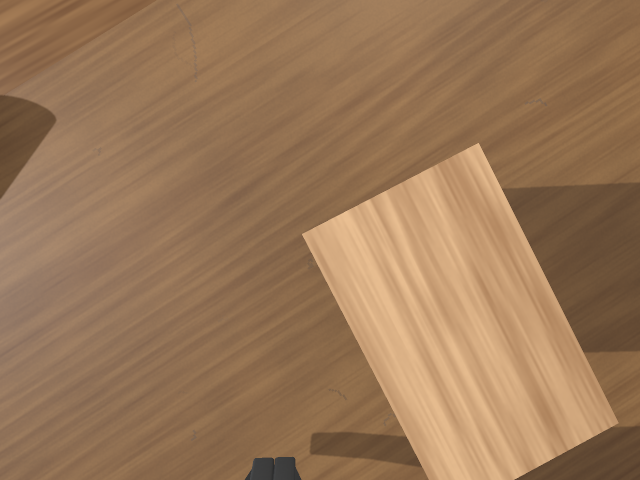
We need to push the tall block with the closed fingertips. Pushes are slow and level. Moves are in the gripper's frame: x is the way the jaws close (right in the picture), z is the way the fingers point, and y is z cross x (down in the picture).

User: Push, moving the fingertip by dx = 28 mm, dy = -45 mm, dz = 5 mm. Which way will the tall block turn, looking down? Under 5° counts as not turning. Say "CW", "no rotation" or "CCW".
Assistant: CCW
